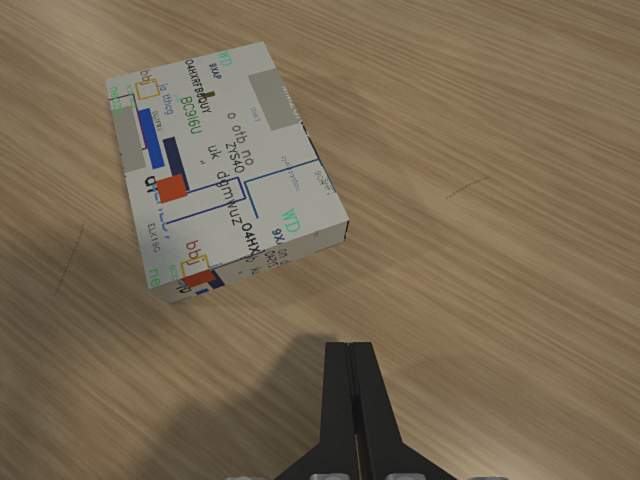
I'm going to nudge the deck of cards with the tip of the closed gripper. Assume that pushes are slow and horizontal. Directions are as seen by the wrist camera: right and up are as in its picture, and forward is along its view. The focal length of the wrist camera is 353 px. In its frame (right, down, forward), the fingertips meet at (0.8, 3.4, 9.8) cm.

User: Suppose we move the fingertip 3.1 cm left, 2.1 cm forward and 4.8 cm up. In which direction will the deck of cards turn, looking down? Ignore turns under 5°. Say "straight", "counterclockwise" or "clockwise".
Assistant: straight

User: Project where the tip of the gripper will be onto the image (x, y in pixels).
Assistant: (249, 197)

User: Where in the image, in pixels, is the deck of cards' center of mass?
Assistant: (222, 158)

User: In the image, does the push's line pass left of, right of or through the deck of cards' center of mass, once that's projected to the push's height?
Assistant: Through it

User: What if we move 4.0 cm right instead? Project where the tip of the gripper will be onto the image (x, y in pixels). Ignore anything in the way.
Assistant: (491, 361)

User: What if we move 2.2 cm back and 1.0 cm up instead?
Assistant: (355, 352)
